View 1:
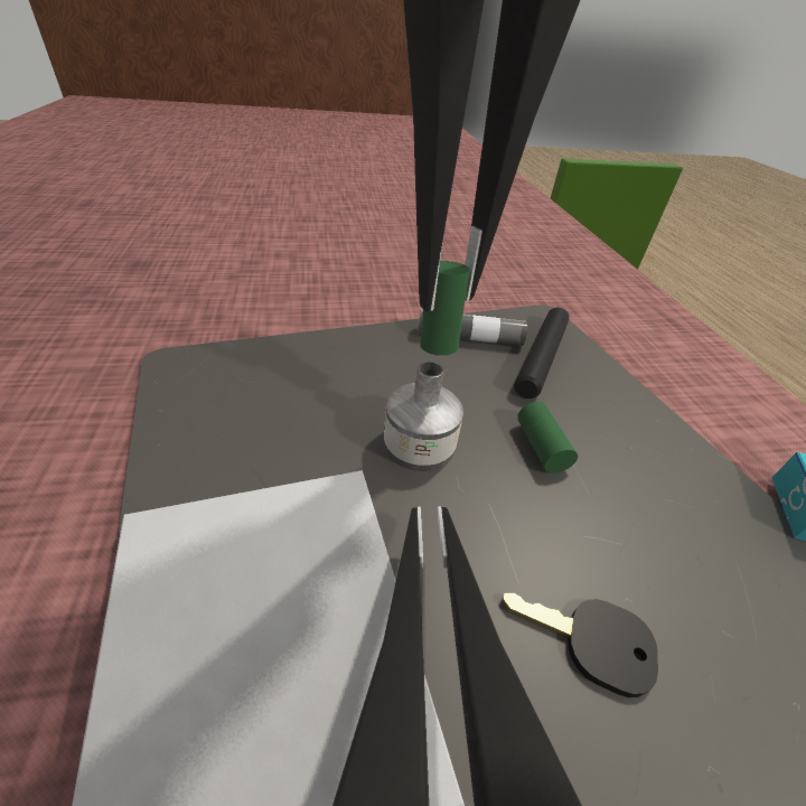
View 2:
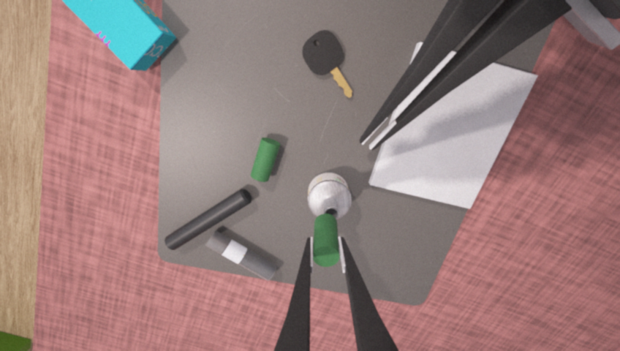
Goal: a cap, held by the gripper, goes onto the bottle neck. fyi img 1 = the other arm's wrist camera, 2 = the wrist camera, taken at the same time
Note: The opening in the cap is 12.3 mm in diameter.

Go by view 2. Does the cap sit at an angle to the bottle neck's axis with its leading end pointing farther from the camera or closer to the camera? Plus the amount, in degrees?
6° closer

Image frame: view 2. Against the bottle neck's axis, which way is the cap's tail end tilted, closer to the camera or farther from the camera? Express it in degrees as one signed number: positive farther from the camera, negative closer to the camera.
6

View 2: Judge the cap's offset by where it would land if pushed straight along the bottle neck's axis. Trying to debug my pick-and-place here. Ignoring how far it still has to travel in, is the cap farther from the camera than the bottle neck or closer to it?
Farther

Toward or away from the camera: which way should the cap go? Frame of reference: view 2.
Toward the camera

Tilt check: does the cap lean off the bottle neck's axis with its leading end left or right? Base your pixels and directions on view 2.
right

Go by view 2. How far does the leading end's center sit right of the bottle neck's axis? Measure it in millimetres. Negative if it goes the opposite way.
-4.6
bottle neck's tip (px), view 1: [430, 368]
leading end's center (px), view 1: [439, 346]
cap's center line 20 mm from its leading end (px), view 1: [444, 298]
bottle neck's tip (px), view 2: [331, 214]
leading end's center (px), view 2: [325, 222]
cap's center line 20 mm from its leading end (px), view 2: [325, 243]
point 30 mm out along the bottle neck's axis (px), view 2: [335, 239]
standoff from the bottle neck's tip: 8.0 mm
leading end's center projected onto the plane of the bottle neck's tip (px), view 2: [325, 216]
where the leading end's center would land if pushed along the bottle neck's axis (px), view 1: [436, 363]
